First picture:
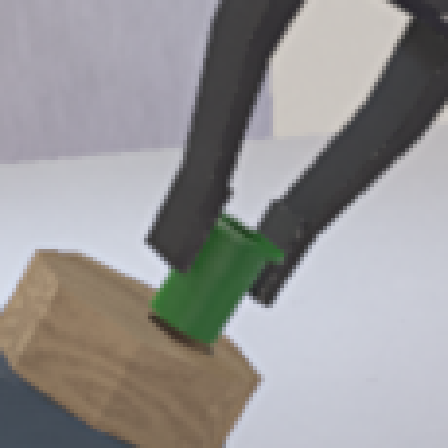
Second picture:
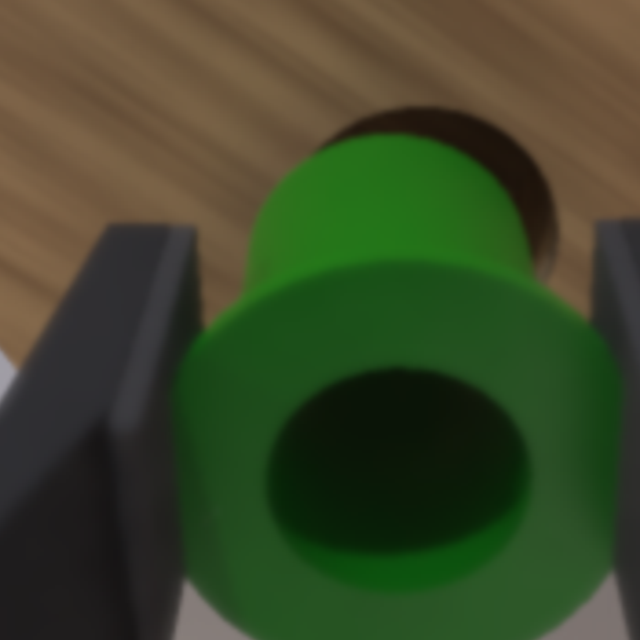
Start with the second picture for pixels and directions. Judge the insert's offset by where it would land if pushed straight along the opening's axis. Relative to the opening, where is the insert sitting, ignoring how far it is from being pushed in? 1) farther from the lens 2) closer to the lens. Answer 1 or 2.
1
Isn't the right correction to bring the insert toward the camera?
Yes
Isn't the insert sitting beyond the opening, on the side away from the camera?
Yes
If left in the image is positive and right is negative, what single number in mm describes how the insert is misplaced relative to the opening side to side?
+2.8 mm
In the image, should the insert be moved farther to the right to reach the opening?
Yes
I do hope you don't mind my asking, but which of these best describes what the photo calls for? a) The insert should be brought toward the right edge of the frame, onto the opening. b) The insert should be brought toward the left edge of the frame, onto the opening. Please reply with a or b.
a
